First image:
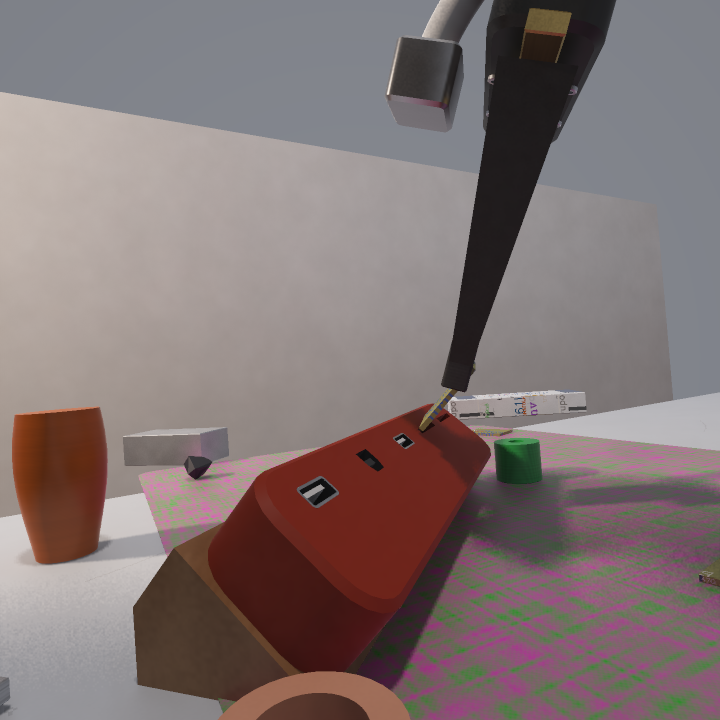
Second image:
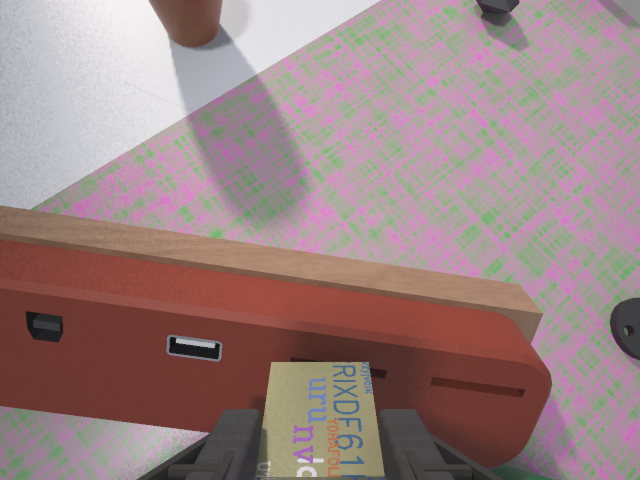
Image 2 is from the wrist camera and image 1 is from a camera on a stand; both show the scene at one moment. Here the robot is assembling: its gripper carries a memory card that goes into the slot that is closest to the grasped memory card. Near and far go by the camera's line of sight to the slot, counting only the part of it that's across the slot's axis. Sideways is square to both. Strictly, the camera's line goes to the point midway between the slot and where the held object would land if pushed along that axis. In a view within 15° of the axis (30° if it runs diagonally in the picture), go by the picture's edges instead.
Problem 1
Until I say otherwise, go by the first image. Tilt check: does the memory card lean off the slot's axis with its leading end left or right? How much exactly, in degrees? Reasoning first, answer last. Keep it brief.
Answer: Leading end at [423, 423]
30 mm back along its center line: [470, 368]
If it were straight, that would be at [468, 366]
The difference has a component of 3.3 px right
At about 2.51 px/mm, that's 3.3 / 2.51 = 1.3 mm
Its back end leans asin(1.3 / 30) = 2° that way, so its leading end points left
Final answer: left, 2°
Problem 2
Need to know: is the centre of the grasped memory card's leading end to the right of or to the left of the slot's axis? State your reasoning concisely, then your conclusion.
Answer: Leading end at [423, 423], slot at [426, 427]
Gap along the axis ≈ 1.8 mm
Pushed straight in, it lands at [421, 426]
Its miss has a component of 4.9 px left
Scale that way ≈ 2.4 px/mm
Offset = 4.9 / 2.4 = 2.0 mm
Final answer: left
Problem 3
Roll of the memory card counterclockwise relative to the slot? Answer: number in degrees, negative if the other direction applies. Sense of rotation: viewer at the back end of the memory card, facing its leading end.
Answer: +9
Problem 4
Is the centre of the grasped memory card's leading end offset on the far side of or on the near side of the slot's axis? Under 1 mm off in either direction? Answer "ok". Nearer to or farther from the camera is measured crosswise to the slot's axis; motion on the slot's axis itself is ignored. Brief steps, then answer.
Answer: The first image: leading end at [423, 423], slot at [426, 427]
The second image: leading end at [320, 365], slot at [338, 368]
Let g be the gap along the axis, d the offset away from the first image's camera, and s the offset to the right in the first image
s ≈ -2.0 mm
In the first image it looks 0.6 mm out along the axis: 0.97 g + 0.25 d = 0.6
In the second image it looks -4.6 mm across the axis (right is positive): 0.99 d - 0.12 s = -4.6
Solving: g = 1.9 mm, d = -4.9 mm
Final answer: near side
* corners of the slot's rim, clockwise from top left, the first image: [417, 429], [430, 421], [435, 425], [422, 433]
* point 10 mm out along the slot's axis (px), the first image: [440, 409]
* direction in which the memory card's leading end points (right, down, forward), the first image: [-0.60, 0.77, 0.22]
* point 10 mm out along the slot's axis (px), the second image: [339, 395]
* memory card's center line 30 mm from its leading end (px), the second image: [320, 470]
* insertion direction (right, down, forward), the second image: [0.01, -0.39, 0.92]
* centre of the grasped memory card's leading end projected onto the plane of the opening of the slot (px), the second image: [320, 360]
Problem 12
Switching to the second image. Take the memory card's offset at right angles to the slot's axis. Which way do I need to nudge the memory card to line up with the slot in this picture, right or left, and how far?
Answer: Right, 4.7 mm
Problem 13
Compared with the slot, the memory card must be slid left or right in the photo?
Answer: Right
